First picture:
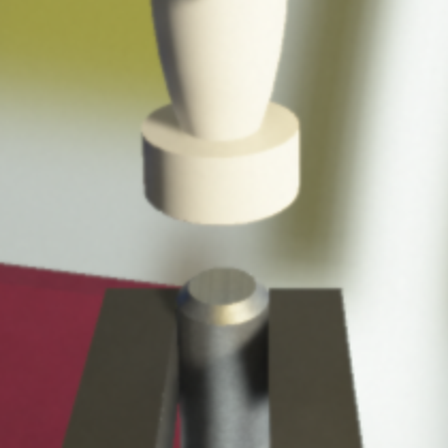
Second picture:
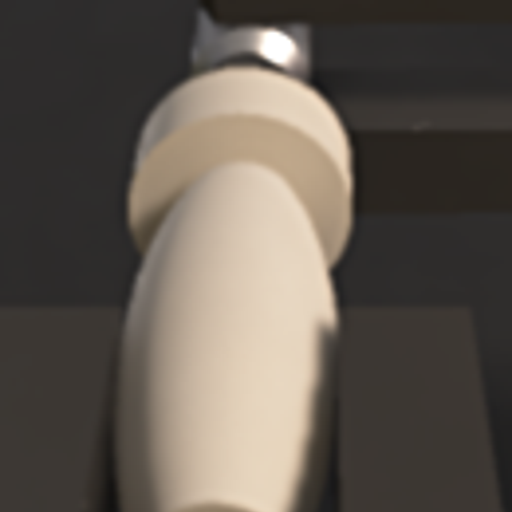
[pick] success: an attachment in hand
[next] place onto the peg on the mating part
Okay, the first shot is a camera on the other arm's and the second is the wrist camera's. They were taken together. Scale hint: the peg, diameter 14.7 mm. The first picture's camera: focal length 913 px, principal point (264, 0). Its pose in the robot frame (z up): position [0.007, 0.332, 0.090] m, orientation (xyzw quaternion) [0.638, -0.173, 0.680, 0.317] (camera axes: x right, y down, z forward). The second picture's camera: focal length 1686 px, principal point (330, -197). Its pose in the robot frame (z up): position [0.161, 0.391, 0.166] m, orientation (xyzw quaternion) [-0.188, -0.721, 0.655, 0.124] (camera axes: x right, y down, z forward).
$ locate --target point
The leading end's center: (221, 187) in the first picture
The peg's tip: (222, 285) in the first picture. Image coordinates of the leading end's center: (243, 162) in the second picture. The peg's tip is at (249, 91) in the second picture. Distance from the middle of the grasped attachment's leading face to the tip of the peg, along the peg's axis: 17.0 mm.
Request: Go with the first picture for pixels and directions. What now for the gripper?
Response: It's lined up and straight, so push it straight on.

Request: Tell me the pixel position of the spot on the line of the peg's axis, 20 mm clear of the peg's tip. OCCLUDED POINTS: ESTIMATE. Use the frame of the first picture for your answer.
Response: (221, 169)

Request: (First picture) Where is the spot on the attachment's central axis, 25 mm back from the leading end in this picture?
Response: (219, 31)

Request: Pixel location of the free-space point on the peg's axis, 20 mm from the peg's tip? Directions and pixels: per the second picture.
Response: (242, 176)

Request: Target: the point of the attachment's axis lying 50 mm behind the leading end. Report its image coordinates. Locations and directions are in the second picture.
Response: (221, 466)

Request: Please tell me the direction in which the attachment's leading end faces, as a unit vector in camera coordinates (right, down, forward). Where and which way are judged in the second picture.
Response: [-0.01, -0.30, 0.95]

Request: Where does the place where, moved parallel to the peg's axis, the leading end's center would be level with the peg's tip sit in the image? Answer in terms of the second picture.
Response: (249, 91)

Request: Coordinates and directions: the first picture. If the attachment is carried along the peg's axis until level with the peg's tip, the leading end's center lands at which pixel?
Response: (222, 285)
